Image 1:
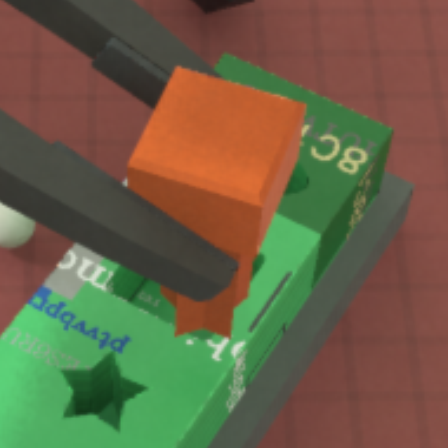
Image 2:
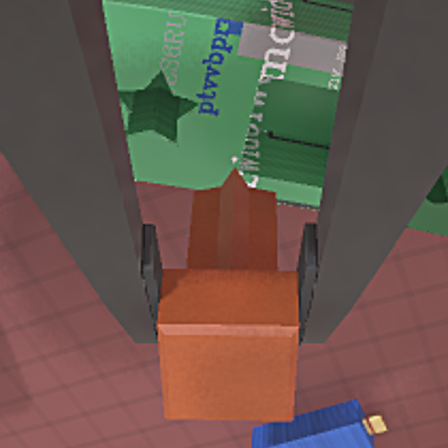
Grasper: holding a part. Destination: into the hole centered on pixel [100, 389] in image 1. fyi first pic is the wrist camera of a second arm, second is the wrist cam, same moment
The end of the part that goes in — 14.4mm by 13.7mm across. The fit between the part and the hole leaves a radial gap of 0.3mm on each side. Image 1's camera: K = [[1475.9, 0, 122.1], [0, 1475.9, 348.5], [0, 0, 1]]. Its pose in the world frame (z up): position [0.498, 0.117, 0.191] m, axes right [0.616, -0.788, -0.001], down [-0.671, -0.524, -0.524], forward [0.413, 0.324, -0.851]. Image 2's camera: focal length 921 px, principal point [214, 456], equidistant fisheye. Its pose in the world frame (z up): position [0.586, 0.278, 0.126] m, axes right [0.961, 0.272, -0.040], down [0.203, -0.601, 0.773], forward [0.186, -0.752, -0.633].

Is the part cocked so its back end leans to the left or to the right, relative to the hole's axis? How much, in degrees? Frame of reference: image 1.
0 deg
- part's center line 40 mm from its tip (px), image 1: [217, 147]
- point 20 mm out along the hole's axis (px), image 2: [143, 169]
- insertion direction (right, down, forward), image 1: [0.00, 0.52, 0.85]
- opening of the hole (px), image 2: [155, 110]
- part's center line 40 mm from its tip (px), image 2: [228, 361]
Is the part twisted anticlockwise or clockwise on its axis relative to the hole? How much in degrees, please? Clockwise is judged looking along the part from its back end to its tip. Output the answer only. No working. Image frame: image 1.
anticlockwise, 11 deg
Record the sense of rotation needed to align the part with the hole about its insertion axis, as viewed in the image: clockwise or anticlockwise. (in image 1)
clockwise
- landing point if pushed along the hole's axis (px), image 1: [200, 343]
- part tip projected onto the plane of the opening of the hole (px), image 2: [236, 167]
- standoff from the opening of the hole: 11 mm
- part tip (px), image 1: [203, 306]
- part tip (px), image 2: [235, 202]
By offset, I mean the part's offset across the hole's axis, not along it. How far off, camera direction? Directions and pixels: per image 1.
10 mm too far from the camera.
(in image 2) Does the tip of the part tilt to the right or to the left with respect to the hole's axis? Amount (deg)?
0 deg
